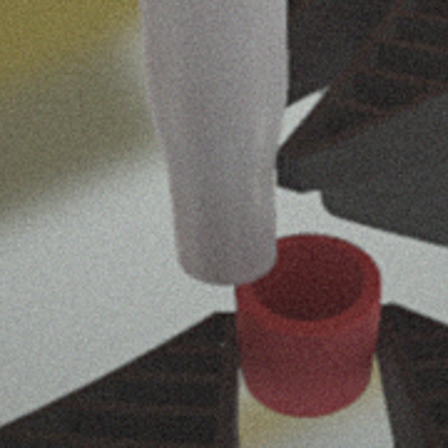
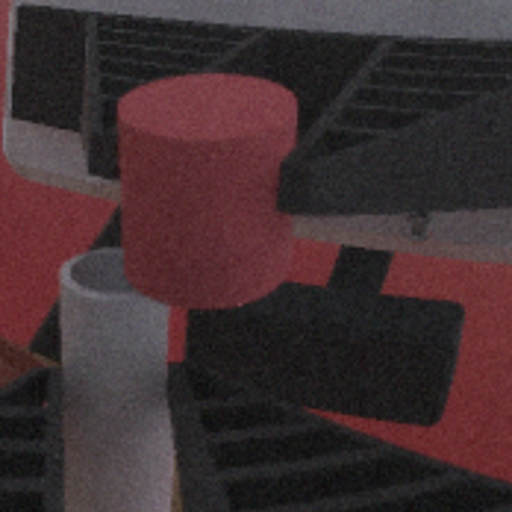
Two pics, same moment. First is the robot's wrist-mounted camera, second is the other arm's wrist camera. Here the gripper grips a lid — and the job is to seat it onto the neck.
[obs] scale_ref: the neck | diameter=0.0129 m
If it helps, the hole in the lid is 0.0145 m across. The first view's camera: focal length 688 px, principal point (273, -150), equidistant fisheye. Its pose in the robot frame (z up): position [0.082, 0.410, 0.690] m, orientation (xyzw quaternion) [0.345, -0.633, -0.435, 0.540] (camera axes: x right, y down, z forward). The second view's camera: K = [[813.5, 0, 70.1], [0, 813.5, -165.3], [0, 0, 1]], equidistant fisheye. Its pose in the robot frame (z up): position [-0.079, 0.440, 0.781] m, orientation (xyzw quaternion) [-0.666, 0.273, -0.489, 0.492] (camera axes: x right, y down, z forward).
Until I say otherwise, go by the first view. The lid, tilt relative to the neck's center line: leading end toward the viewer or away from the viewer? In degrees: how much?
toward, 5°
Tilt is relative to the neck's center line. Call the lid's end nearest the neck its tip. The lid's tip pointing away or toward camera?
toward
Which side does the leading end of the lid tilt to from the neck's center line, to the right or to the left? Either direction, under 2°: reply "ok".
ok
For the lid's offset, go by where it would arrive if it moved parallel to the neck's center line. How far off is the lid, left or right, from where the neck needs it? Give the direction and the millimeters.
10.3 mm right
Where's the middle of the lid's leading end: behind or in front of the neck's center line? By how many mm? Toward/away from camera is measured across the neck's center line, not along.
in front, 3.1 mm
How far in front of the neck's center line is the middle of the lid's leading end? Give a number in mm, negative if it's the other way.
3.1
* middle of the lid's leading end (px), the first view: (308, 279)
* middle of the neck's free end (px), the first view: (226, 255)
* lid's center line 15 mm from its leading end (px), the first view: (307, 346)
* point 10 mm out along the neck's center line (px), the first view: (230, 306)
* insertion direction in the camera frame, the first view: [-0.02, -0.99, -0.12]
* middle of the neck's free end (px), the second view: (115, 271)
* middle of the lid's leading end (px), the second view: (206, 264)
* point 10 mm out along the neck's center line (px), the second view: (115, 196)
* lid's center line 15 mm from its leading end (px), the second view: (207, 149)
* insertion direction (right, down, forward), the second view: [0.01, 1.00, -0.03]
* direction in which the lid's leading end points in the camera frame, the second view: [0.05, 1.00, 0.04]
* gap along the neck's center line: 2.1 mm
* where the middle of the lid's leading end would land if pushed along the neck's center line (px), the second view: (206, 280)
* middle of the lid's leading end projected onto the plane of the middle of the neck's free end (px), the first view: (308, 268)
